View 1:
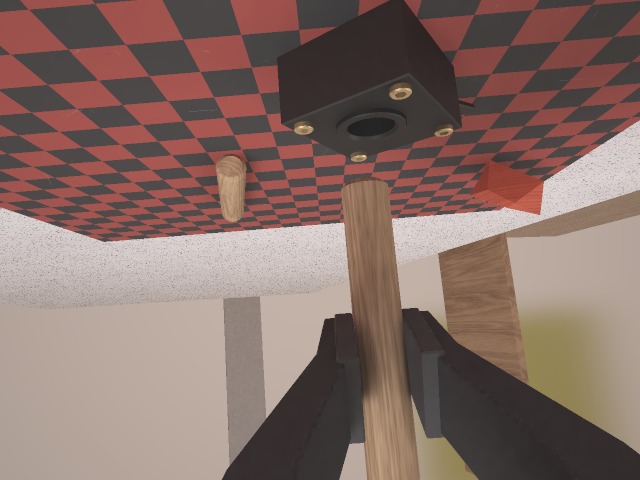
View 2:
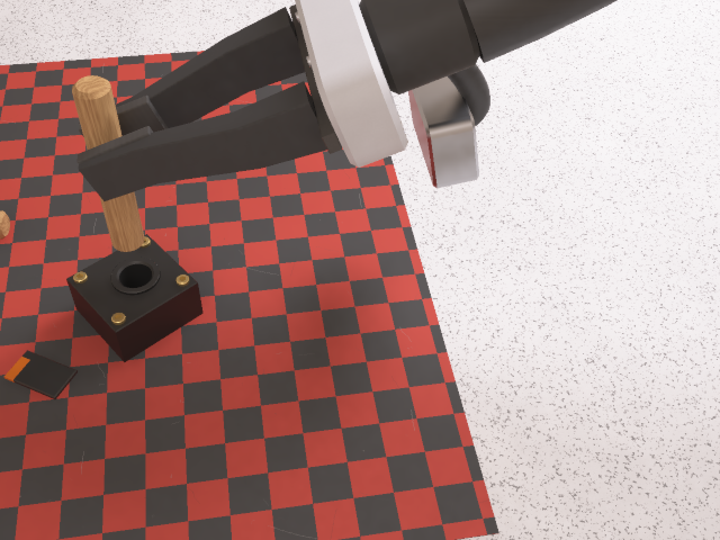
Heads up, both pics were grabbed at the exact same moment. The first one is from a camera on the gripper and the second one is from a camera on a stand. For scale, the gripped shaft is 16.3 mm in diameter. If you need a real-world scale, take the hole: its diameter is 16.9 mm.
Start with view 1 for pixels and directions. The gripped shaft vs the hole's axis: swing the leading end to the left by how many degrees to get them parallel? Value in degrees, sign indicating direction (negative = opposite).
0
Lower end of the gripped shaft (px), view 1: [363, 182]
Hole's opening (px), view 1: [371, 129]
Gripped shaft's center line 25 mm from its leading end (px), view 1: [371, 253]
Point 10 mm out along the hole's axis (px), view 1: [374, 156]
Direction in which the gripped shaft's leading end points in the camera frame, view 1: [-0.08, -0.98, 0.18]
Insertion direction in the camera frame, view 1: [-0.08, -0.98, 0.18]
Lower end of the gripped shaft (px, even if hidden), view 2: [128, 242]
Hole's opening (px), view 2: [135, 274]
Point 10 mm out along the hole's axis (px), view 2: [132, 261]
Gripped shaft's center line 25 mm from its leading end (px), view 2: [120, 207]
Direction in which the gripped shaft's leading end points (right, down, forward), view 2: [-0.03, 0.67, 0.74]
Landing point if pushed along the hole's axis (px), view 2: [135, 268]
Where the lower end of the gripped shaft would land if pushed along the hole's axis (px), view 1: [358, 130]
